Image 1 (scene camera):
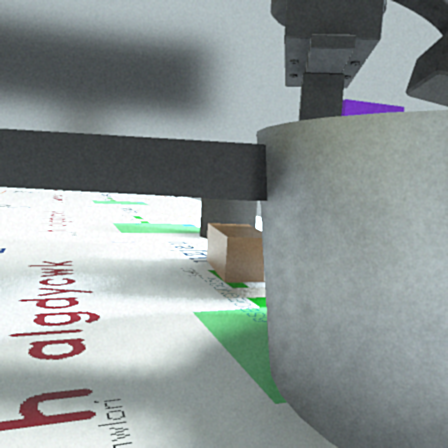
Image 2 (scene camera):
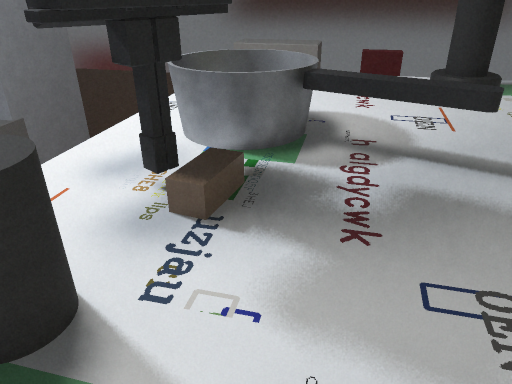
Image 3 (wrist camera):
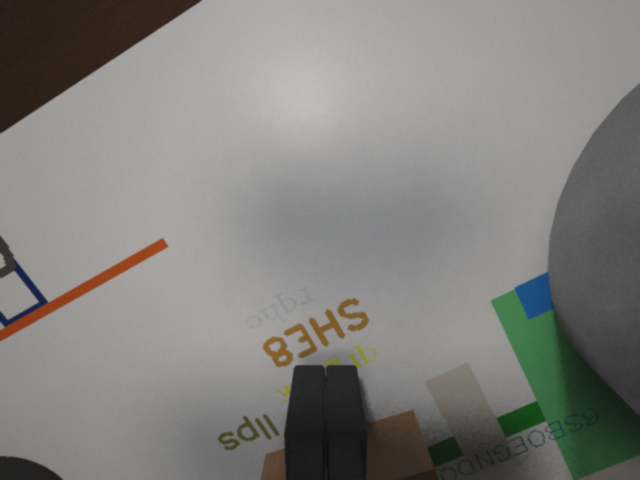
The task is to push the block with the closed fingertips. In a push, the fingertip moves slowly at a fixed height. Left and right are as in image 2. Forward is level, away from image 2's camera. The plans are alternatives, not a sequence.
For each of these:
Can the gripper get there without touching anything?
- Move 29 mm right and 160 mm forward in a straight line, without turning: No
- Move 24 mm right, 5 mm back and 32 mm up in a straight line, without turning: Yes
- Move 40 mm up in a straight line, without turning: Yes
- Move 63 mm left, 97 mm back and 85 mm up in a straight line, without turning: Yes
